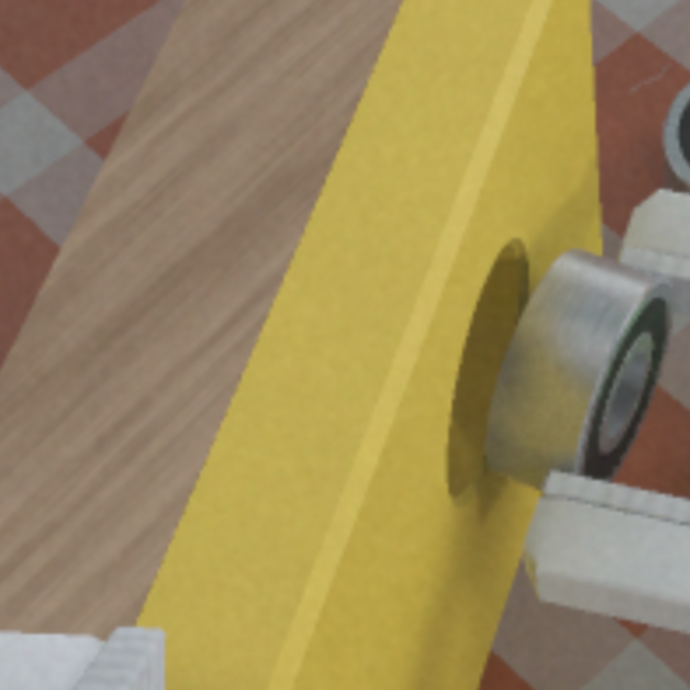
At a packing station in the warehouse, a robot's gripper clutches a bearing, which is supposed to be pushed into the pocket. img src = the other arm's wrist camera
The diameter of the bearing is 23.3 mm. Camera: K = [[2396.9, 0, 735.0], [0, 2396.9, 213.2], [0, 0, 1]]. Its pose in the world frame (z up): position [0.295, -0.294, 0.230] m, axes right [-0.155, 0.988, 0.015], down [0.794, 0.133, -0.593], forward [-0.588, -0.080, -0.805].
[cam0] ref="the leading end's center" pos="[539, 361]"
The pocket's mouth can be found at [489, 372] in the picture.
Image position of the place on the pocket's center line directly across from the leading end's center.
[514, 377]
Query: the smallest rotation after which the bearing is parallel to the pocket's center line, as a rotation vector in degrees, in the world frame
[0, 0, 9]
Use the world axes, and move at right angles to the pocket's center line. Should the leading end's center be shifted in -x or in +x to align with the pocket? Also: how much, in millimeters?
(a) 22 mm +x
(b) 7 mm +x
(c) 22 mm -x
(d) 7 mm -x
b
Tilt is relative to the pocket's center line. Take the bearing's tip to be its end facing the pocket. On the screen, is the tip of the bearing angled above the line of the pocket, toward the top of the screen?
Yes
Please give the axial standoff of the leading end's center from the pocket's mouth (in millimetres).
2 mm
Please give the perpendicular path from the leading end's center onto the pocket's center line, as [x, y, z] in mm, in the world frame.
[6.8, -0.5, 7.5]
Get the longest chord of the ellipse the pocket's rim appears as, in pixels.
259 px
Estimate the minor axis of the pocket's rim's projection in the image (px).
55 px
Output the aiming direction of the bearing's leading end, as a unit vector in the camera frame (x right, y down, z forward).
[-0.92, -0.32, 0.21]
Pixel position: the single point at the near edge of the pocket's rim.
[460, 366]
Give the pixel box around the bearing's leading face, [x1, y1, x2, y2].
[485, 248, 589, 473]
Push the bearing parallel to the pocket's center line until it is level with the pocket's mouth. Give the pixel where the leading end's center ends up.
[515, 356]
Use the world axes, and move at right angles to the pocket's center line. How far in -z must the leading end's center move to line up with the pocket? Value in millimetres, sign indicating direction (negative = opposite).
-7
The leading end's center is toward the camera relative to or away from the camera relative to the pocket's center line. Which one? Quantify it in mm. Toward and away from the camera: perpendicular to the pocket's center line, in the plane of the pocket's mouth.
Away, 10 mm
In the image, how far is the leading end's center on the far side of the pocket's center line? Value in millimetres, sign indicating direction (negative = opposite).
10
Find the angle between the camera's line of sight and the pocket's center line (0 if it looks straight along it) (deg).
78°
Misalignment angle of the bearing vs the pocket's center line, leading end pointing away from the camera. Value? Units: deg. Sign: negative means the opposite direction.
5
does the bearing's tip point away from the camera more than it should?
yes
